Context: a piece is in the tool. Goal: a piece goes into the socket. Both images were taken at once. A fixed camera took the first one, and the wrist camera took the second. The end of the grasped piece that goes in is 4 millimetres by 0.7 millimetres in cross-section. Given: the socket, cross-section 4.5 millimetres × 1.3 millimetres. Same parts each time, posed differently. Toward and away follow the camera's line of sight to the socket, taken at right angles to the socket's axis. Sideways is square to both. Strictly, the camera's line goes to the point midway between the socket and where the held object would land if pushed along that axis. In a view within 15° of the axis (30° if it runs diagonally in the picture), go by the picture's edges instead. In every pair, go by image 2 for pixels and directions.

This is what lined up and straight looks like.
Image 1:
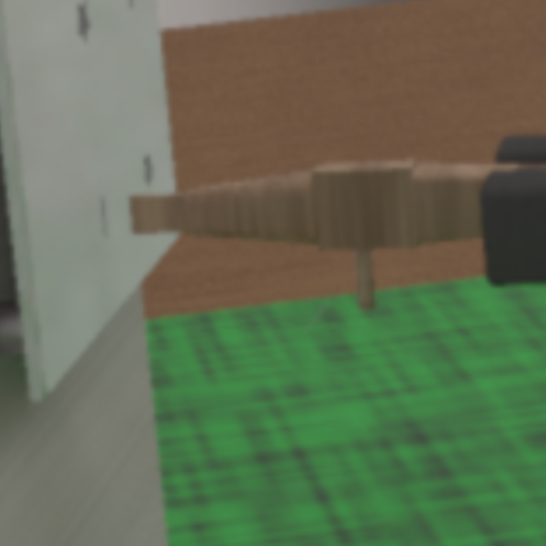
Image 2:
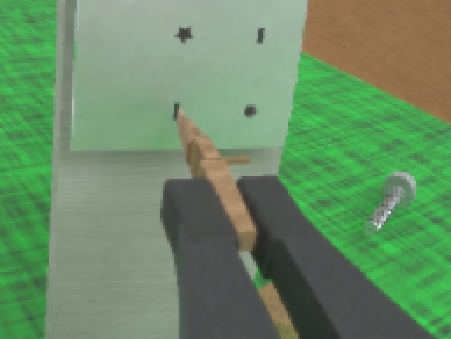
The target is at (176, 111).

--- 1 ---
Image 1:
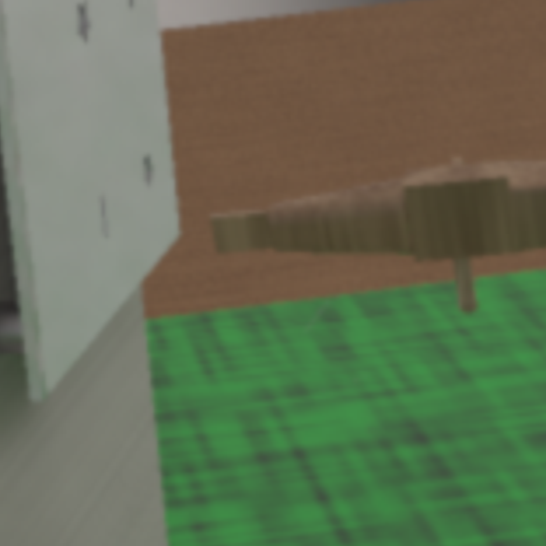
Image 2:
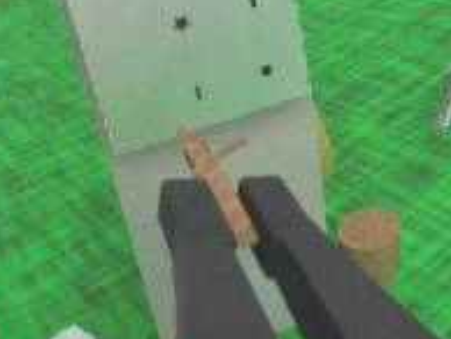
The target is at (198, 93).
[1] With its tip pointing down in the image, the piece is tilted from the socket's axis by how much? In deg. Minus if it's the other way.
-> 3
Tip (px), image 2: (178, 124)

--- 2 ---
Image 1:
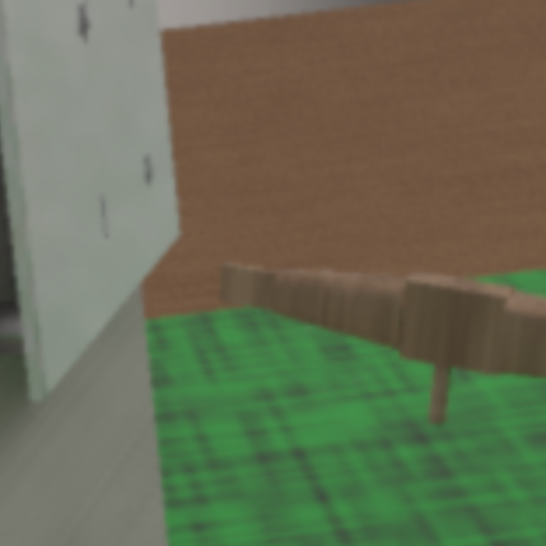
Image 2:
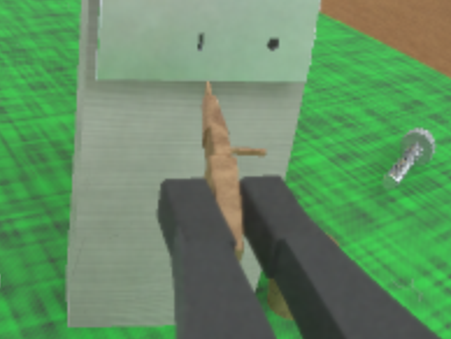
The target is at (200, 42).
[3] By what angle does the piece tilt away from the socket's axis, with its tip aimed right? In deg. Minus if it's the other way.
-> 6
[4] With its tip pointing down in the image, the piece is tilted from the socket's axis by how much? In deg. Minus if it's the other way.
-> -10
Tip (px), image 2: (206, 88)

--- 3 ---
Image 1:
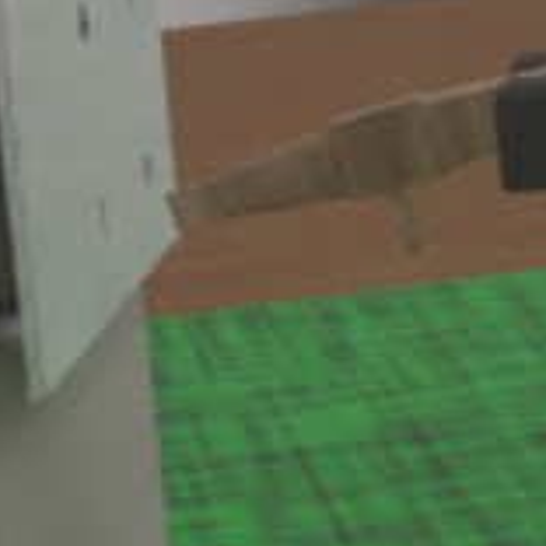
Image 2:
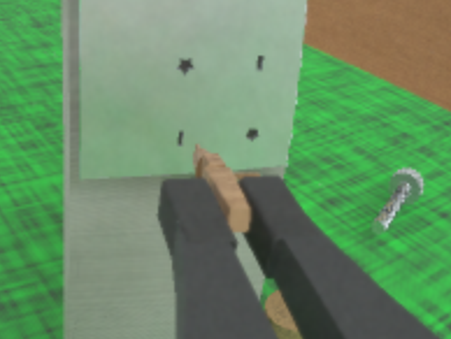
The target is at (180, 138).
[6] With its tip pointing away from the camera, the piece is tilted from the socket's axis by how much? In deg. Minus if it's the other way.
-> 17
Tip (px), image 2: (196, 151)

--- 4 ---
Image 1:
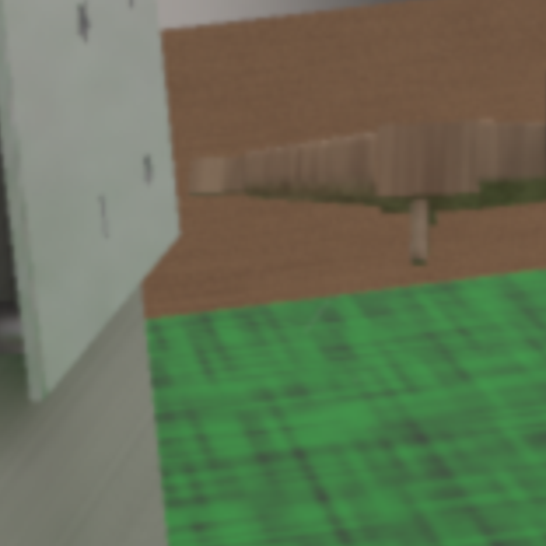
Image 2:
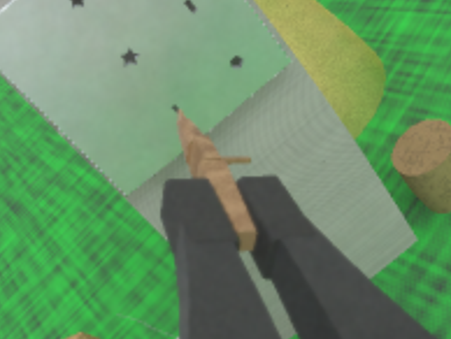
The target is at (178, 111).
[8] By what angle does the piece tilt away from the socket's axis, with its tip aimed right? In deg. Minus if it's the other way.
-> 0
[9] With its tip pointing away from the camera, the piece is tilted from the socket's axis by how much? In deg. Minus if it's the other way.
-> 0
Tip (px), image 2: (179, 116)
